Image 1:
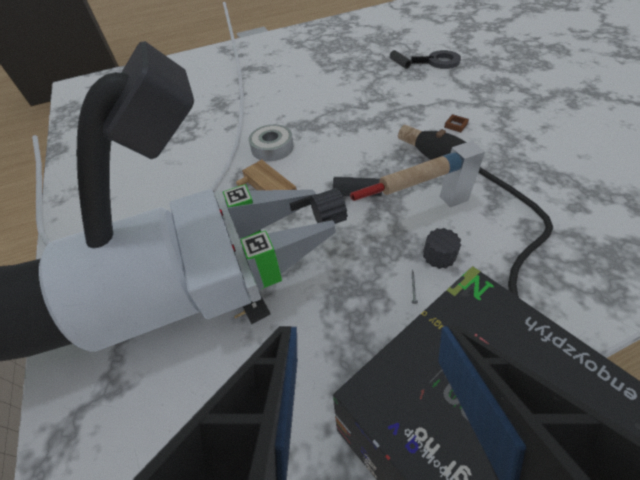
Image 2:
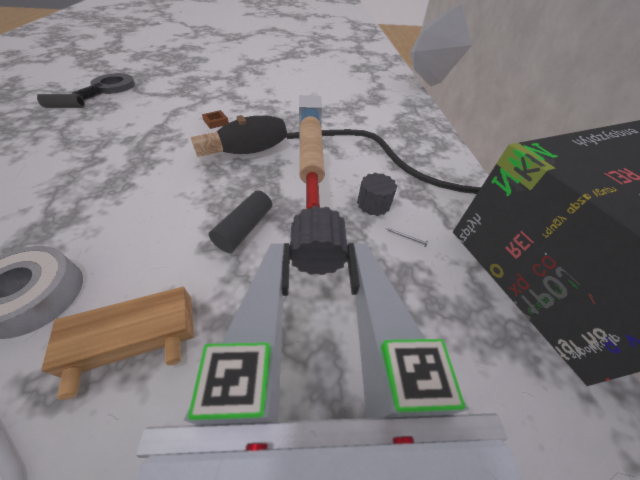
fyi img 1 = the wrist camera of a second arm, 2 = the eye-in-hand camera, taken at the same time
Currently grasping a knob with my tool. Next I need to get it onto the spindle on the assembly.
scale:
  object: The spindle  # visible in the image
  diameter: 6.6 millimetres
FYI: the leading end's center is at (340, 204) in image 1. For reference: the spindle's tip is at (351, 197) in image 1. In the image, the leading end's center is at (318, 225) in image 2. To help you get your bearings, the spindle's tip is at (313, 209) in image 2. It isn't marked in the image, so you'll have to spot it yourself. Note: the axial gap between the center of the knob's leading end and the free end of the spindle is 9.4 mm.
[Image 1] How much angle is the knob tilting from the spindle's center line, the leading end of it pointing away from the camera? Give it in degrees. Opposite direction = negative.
-0.7

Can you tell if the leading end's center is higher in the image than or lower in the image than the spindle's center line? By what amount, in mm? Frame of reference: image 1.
2.2 mm lower

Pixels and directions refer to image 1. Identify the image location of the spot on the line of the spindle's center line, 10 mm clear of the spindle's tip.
(338, 201)

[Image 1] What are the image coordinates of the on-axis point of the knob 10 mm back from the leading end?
(327, 208)

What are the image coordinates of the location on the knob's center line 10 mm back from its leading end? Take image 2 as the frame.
(318, 242)

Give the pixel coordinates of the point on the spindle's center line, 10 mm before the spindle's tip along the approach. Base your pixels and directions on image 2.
(313, 225)

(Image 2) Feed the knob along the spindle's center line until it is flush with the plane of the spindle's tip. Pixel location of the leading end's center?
(317, 211)

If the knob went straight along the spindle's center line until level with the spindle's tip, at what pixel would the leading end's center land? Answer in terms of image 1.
(352, 200)
